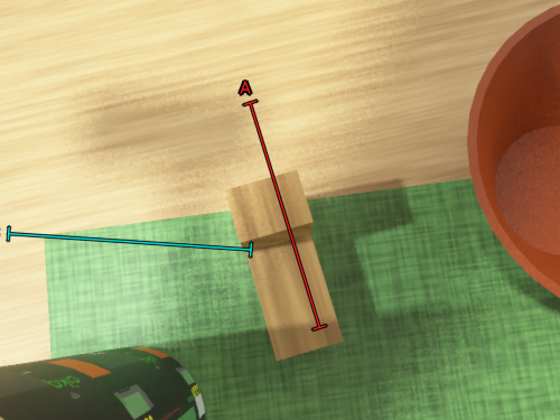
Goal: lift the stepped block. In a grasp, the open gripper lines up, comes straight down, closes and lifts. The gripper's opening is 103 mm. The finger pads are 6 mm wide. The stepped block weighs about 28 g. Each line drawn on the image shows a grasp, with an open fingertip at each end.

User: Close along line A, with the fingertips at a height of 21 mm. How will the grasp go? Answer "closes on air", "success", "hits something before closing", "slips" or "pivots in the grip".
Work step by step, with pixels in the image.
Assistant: Open fingertips: [250, 102] and [319, 327]
Way in: clear.
The fingers overlap it by 16 mm from their tips.
Width at the pads: 21 mm
Once gripped, the pads press on it head-on.
Weight: about 28 g
Center of mass: [282, 256], 18 mm horizontally from the middle of where it's gripped
The pads can hold that.
Answer: success
